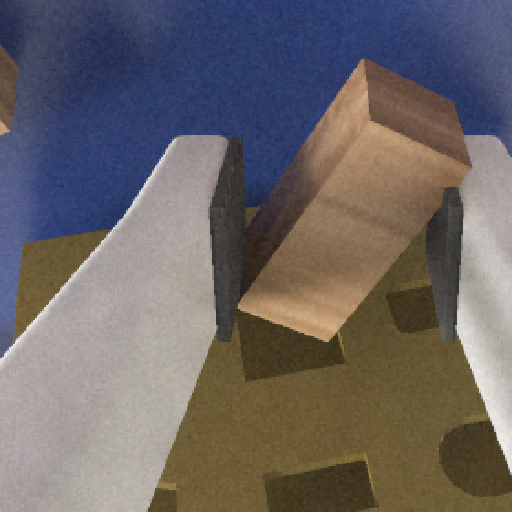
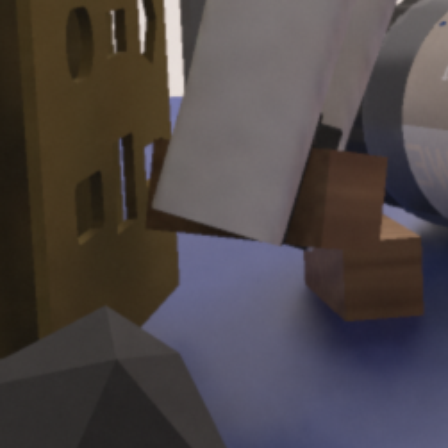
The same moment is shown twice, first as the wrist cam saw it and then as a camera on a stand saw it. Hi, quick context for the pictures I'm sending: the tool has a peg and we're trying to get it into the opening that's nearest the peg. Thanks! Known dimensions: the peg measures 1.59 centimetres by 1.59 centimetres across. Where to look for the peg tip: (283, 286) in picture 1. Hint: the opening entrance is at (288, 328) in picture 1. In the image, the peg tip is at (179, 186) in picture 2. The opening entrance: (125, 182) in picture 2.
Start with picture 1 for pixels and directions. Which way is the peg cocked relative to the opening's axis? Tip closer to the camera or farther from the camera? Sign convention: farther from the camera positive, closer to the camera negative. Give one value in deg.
-4

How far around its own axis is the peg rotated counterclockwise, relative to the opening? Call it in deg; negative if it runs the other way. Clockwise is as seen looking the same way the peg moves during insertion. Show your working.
Across its tip, its midline runs from (238, 269) to (326, 303)
Matched to the opening, that would run from (238, 277) to (325, 295)
So it's rolled about 12° clockwise
So: -12

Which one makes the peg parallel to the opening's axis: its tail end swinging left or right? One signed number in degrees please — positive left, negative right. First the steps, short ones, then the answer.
Tip at (283, 286)
30 mm back along its center line: (383, 153)
If it were straight, that would be at (274, 148)
The difference has a component of 109.5 px right
At about 7.14 px/mm, that's 109.5 / 7.14 = 15.3 mm
Its tail end leans asin(15.3 / 30) = 31° that way, so its tip points left
So: 31

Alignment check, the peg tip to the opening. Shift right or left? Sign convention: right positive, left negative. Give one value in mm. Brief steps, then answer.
Tip at (283, 286), opening at (288, 328)
Gap along the axis ≈ 9.8 mm
Pushed straight in, it lands at (285, 323)
Its miss has a component of 2.1 px left
Scale that way ≈ 6.06 px/mm
Offset = 2.1 / 6.06 = 0.3 mm
So: 0.3

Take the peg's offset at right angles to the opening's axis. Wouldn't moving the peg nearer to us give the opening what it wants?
Yes
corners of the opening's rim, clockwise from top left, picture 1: (233, 297), (326, 281), (347, 362), (245, 382)
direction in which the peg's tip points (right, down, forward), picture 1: [-0.50, 0.75, 0.44]
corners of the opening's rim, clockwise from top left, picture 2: (112, 143), (132, 131), (137, 219), (118, 234)
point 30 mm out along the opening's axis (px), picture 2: (291, 177)
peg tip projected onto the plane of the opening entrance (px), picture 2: (125, 188)
